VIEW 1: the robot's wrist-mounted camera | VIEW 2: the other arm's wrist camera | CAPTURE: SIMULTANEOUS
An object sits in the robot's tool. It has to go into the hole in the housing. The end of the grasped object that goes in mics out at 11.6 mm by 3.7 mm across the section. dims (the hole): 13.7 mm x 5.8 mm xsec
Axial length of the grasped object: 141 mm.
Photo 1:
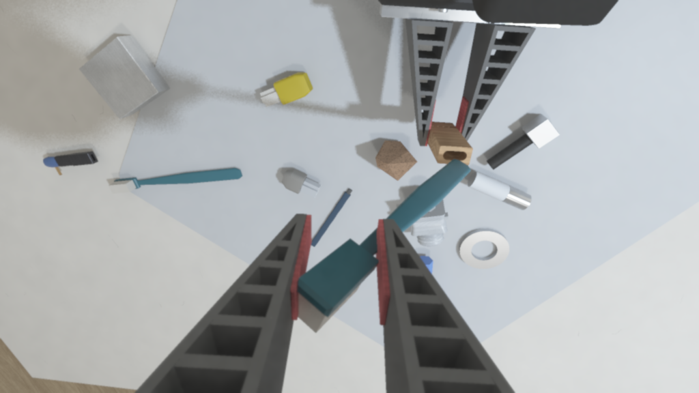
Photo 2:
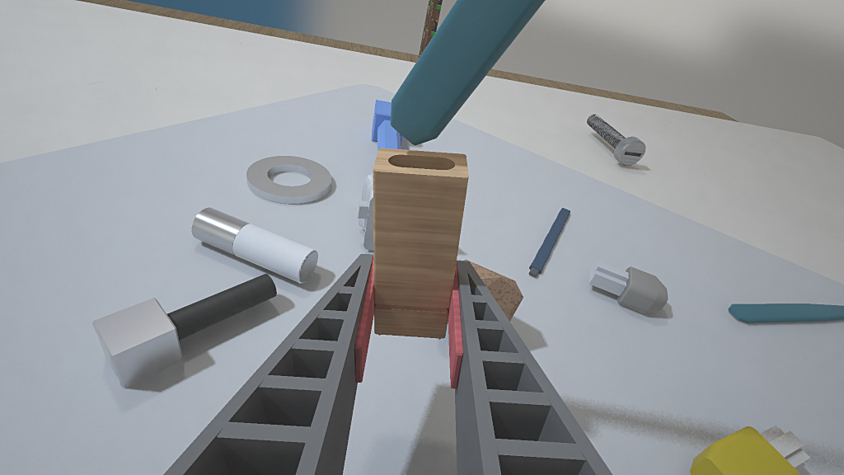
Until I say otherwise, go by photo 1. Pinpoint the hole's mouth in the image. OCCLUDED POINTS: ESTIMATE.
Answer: (454, 155)
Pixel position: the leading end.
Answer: (462, 164)
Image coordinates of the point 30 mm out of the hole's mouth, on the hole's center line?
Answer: (469, 179)
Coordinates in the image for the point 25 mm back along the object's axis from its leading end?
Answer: (450, 175)
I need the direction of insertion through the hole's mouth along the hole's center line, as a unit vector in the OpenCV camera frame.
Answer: [0.02, -0.49, 0.87]
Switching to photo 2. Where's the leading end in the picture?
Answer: (403, 133)
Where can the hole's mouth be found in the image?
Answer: (421, 162)
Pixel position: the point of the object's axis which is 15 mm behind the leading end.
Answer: (447, 72)
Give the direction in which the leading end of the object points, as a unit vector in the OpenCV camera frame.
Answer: [-0.56, 0.60, 0.58]
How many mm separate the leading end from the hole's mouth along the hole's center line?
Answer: 4.5 mm
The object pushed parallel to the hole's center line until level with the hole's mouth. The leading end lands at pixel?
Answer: (403, 154)
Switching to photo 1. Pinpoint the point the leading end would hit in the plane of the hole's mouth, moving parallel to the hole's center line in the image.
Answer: (460, 161)
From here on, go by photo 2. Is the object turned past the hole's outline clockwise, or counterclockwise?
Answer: clockwise
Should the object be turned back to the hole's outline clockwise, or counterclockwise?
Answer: counterclockwise
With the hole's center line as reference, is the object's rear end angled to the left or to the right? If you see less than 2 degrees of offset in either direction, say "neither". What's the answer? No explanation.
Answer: right
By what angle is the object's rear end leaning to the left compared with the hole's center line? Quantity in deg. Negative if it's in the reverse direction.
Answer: -30.4
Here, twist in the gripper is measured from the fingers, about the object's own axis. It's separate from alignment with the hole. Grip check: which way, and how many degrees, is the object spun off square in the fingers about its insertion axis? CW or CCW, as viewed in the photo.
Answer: CW 20.6°
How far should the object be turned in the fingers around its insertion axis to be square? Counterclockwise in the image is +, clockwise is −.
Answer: 20.6°
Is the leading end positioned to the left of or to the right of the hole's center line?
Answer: left
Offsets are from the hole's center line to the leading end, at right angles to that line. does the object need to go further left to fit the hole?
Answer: no
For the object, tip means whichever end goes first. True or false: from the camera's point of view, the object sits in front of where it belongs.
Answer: False
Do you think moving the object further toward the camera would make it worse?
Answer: No
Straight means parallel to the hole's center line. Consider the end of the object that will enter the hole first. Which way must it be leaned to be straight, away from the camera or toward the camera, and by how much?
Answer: Toward the camera, 7.2°
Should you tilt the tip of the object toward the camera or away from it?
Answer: toward
